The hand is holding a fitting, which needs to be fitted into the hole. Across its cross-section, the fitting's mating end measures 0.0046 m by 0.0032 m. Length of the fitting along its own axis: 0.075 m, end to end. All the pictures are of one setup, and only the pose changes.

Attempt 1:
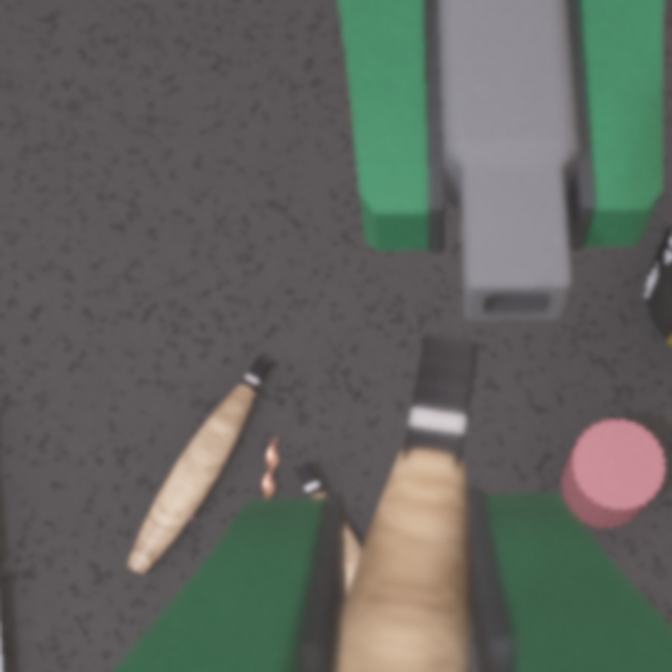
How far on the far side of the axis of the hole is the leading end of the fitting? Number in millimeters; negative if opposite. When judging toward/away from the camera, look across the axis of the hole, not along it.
0
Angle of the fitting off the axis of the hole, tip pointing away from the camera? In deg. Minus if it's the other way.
1
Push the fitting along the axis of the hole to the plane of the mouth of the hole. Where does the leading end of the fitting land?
x=449, y=309
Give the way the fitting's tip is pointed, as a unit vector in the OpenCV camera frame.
[0.15, -0.93, 0.34]
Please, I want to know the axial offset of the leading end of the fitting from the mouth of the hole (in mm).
3

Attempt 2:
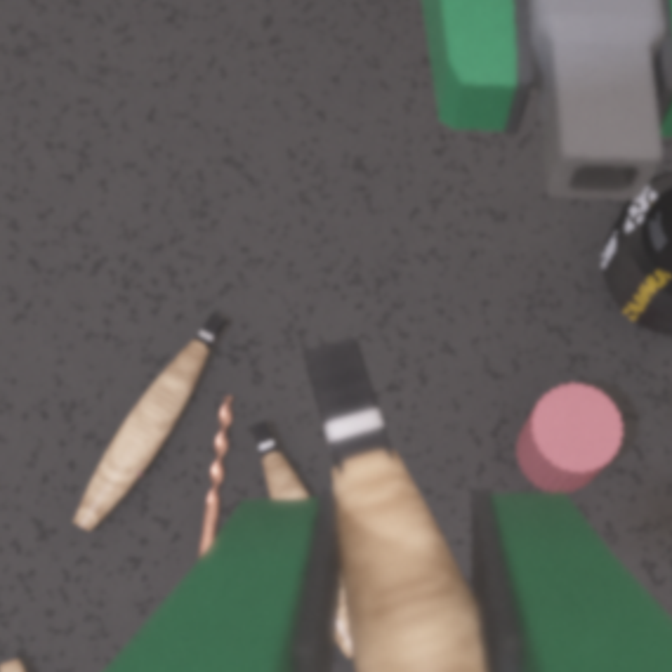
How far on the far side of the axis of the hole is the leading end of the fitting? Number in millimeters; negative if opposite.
2
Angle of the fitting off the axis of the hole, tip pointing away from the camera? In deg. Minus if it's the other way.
-2
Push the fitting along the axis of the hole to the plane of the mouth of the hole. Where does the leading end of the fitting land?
x=330, y=206
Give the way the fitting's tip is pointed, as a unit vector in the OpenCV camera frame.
[-0.31, -0.90, 0.30]
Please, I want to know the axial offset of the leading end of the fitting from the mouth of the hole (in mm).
14

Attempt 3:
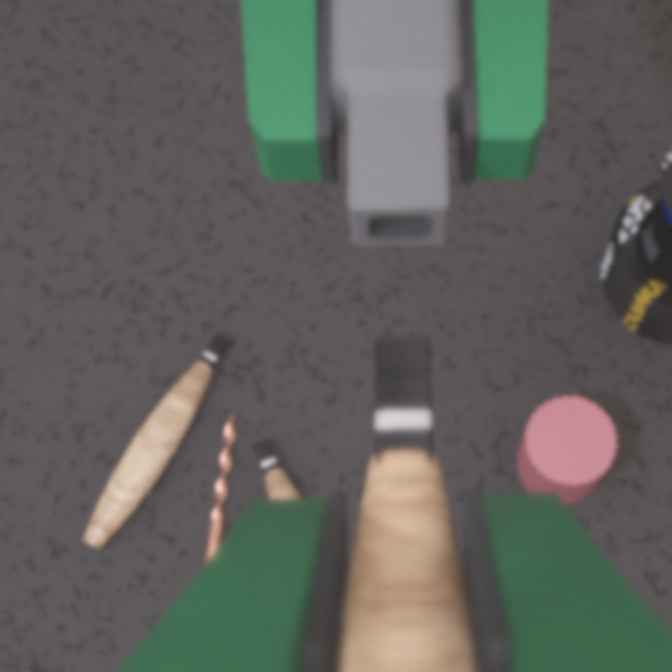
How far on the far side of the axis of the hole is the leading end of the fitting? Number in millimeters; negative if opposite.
0
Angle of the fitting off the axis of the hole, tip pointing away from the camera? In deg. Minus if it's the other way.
0
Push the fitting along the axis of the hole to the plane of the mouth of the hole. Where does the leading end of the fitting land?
x=399, y=228
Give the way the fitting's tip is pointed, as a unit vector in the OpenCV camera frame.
[-0.04, -0.94, 0.34]
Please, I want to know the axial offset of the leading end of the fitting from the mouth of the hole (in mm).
11

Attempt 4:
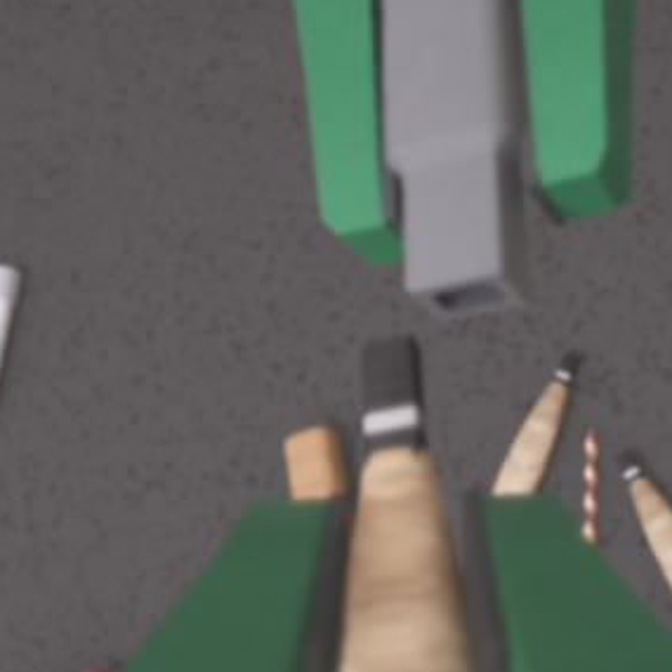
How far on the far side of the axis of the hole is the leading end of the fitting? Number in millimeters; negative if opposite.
3
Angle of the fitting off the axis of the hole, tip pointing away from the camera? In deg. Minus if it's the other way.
3
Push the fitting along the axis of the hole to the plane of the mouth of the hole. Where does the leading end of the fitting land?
x=390, y=314
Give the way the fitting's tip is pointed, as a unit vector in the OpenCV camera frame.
[-0.08, -0.92, 0.39]
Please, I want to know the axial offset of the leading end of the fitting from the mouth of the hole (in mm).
3

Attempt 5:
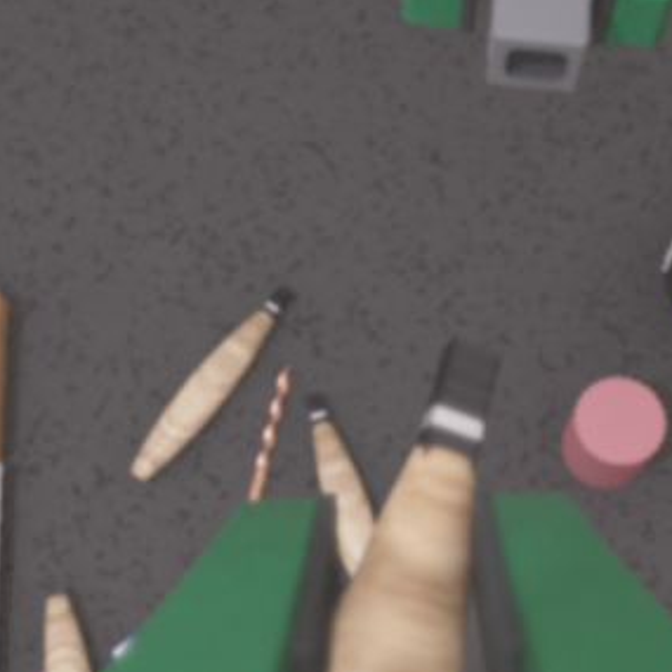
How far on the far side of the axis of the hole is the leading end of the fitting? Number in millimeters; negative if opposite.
4
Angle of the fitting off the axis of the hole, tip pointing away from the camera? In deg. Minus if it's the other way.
2
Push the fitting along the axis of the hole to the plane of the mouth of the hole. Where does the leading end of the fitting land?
x=491, y=88
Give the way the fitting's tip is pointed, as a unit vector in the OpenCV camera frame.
[0.22, -0.89, 0.40]
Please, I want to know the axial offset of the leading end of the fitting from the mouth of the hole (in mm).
28

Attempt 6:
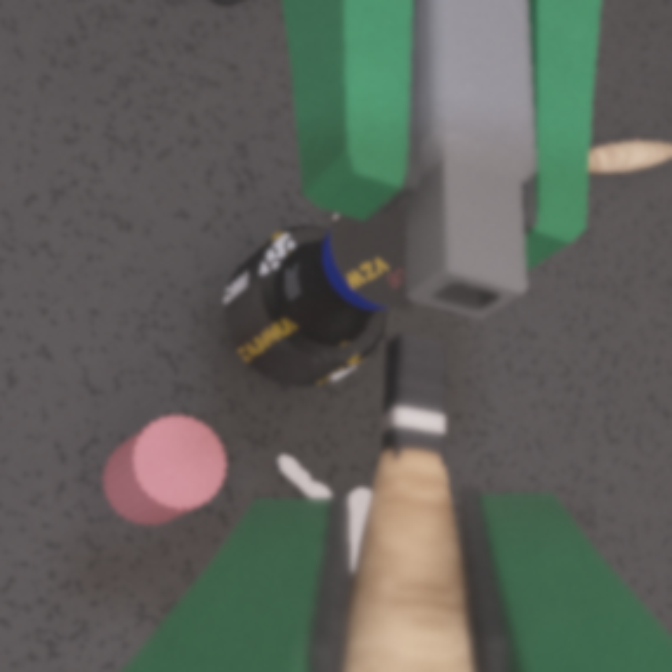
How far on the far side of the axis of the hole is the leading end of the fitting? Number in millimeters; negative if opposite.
-4
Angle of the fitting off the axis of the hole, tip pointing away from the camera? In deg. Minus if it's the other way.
0
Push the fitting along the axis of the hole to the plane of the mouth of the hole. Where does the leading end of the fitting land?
x=415, y=279
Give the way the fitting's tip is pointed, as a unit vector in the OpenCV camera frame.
[0.01, -0.94, 0.35]
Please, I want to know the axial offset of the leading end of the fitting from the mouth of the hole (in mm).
6

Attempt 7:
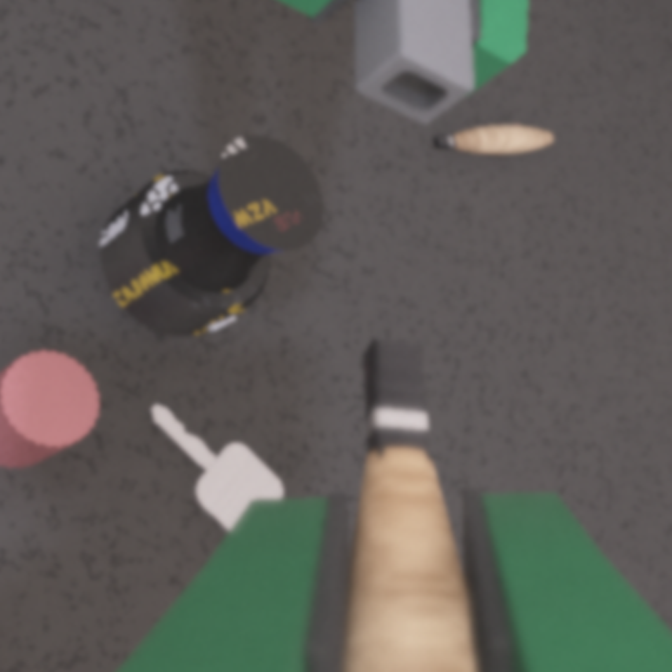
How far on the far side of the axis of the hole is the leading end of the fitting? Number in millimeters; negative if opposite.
3
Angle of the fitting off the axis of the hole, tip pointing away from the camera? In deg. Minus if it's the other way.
5
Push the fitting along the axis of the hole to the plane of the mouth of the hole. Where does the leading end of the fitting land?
x=387, y=113
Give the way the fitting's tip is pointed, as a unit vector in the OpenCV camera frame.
[-0.08, -0.90, 0.43]
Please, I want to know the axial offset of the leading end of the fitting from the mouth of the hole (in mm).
24

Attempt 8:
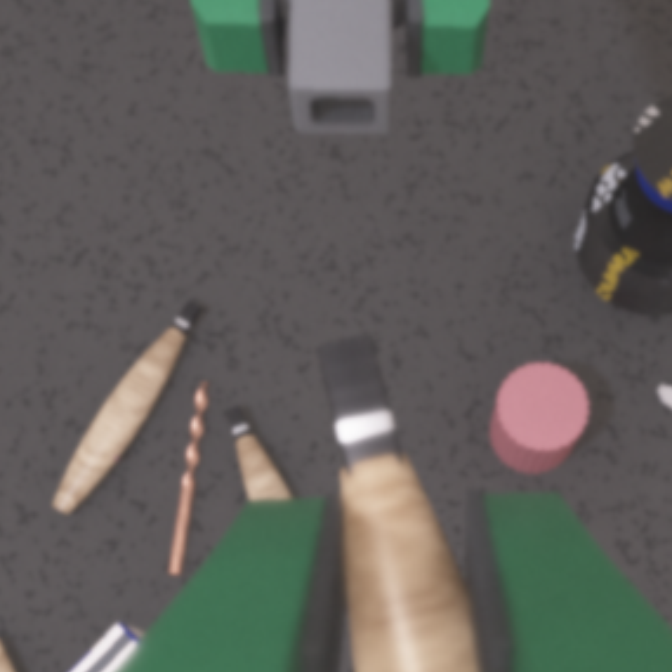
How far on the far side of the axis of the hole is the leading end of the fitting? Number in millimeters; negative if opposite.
2
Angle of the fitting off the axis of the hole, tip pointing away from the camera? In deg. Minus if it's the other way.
-8
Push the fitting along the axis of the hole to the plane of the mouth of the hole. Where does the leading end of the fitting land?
x=344, y=122
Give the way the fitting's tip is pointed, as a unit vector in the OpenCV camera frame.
[-0.26, -0.95, 0.18]
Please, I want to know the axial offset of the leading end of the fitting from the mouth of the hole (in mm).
21
